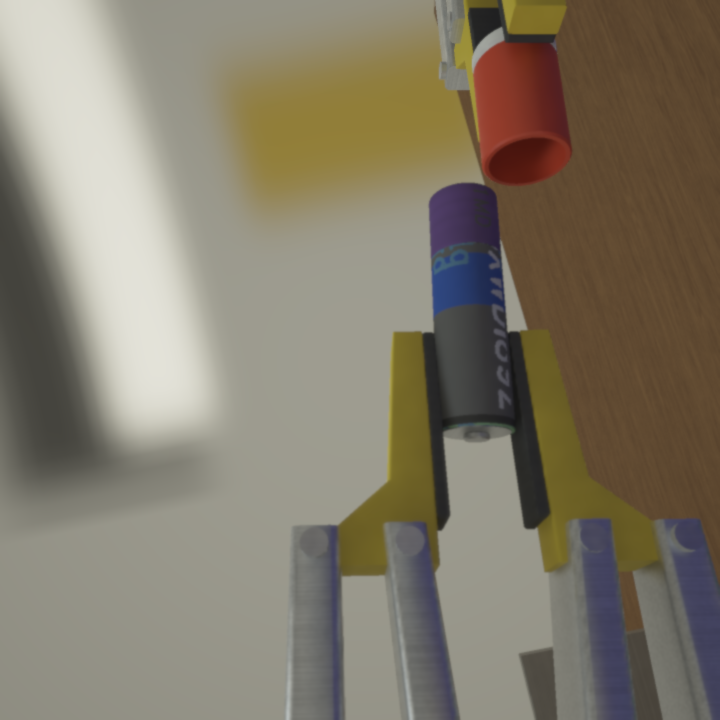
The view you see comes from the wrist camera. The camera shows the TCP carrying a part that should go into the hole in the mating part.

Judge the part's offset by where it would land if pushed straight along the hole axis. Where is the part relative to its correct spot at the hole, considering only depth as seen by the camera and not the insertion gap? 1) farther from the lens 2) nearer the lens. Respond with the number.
1
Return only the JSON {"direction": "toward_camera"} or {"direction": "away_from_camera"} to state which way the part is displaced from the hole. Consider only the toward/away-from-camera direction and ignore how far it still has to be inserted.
{"direction": "away_from_camera"}
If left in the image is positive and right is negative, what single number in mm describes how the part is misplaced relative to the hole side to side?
+13.5 mm
